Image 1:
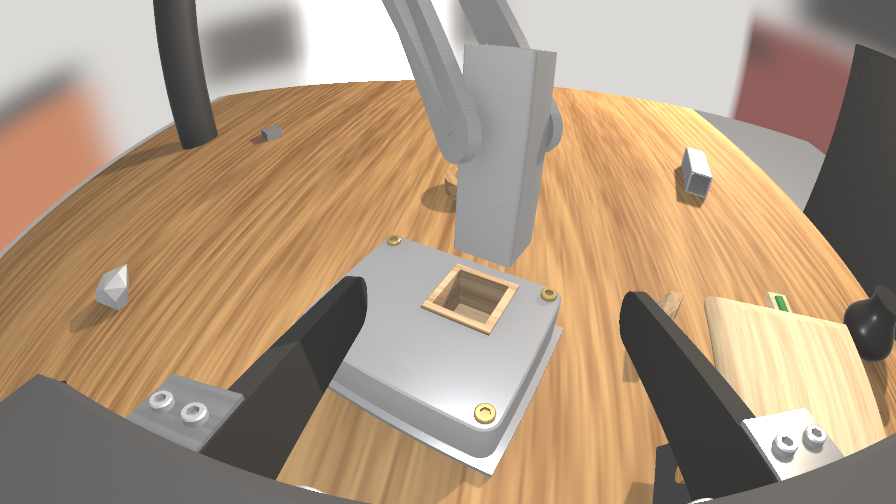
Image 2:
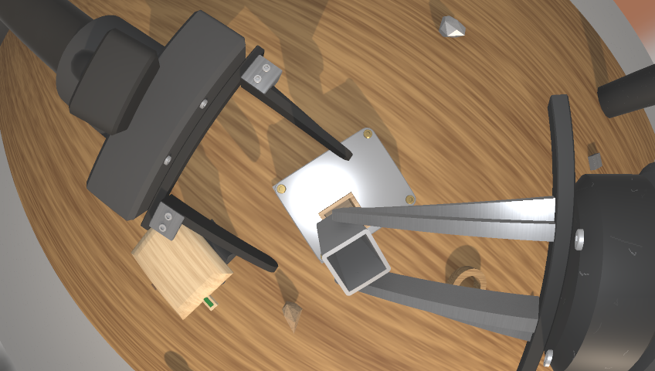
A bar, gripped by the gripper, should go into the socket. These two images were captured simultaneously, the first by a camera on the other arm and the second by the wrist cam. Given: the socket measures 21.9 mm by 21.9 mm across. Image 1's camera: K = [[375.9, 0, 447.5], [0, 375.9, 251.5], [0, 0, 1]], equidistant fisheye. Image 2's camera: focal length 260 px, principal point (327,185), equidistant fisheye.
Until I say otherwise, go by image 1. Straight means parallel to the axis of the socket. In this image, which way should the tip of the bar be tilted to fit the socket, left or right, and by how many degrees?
Right, 3 degrees
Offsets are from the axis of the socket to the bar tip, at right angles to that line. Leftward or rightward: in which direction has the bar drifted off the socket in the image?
Rightward
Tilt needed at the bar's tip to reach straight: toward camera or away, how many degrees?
Away, 6°
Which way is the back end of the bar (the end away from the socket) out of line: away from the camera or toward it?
Away from the camera
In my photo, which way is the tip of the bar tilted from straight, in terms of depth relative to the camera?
Toward the camera
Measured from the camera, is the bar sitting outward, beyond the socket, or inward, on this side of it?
Inward
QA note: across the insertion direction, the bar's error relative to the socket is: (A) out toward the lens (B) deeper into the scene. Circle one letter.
A
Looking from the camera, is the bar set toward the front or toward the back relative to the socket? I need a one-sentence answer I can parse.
It is set toward the front.
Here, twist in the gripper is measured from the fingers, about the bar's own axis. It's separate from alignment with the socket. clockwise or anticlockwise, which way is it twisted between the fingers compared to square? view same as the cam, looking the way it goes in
anticlockwise
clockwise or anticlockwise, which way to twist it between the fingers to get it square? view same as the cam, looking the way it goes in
clockwise
